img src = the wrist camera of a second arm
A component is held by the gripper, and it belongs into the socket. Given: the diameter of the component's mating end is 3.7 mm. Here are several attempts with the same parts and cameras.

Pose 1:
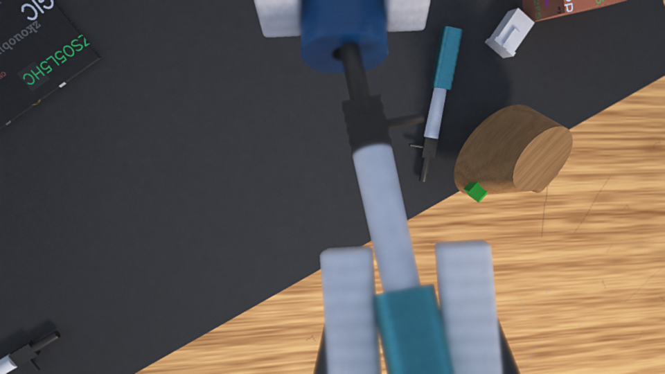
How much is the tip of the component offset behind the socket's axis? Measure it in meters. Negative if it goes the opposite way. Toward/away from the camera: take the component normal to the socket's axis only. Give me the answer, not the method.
-0.002
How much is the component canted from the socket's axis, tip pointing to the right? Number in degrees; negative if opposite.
-8.7
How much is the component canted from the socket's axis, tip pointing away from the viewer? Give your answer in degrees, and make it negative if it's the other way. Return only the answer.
-3.4
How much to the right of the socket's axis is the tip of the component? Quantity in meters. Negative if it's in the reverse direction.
0.001
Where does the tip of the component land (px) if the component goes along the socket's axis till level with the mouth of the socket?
(349, 45)
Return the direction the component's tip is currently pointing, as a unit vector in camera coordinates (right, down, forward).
[-0.17, -0.94, 0.31]

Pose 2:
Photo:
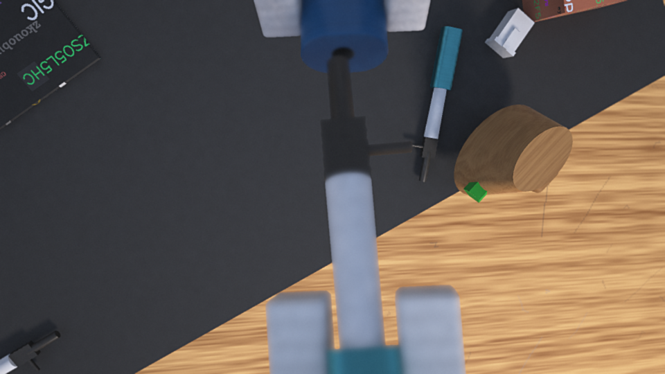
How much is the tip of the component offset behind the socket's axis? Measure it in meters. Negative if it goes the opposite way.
-0.009
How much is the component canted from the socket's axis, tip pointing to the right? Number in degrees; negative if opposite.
-2.8
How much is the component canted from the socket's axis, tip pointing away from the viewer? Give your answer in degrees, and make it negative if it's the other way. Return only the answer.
0.3
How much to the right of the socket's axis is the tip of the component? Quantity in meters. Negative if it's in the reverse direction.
-0.001
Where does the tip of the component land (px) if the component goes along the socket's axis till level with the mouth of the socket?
(336, 20)
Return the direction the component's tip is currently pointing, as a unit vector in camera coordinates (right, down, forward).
[-0.07, -0.93, 0.37]

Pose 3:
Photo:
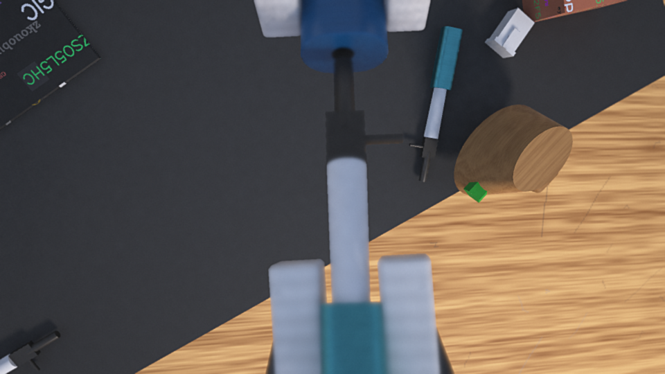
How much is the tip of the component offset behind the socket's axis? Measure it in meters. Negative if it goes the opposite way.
0.000
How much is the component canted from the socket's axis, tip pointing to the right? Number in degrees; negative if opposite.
0.0
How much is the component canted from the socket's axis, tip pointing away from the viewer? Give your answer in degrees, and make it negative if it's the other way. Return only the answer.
0.0
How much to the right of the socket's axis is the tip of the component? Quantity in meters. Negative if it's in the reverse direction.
0.000
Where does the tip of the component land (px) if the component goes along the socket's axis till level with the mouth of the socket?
(342, 54)
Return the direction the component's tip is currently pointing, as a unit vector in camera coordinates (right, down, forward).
[-0.02, -0.93, 0.36]

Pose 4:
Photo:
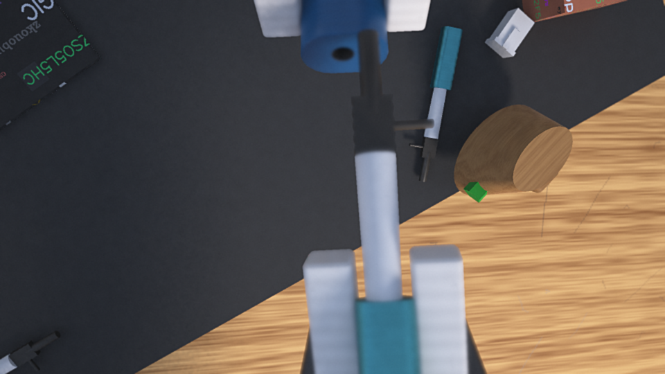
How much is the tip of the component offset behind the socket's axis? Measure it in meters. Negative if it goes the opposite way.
-0.008
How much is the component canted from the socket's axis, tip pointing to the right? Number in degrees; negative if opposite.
-0.8
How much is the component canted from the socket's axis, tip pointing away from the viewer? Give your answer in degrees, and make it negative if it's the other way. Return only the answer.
-14.7
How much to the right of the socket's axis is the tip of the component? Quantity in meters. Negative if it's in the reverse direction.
0.005
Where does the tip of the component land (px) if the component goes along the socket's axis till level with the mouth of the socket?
(367, 24)
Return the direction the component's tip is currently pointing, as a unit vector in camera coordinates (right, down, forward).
[-0.05, -0.99, 0.11]

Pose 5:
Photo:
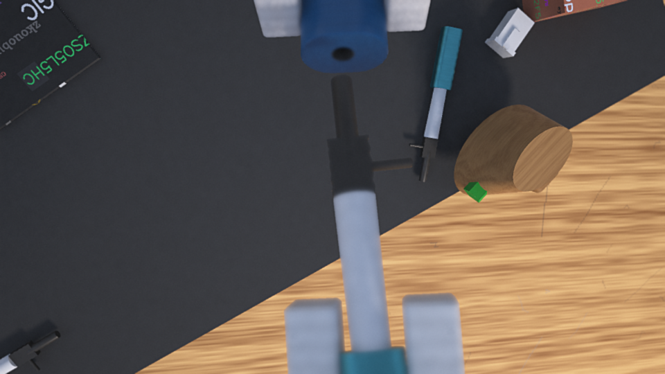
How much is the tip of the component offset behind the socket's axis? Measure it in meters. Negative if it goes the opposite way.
-0.004
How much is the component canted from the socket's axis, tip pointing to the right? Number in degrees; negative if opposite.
-4.1
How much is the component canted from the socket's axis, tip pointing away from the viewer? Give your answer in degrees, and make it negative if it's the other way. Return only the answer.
-4.6
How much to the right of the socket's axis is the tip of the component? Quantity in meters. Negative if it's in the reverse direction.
0.000
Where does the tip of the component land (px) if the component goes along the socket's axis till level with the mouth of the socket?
(339, 39)
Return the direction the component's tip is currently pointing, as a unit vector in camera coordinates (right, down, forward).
[-0.09, -0.95, 0.29]
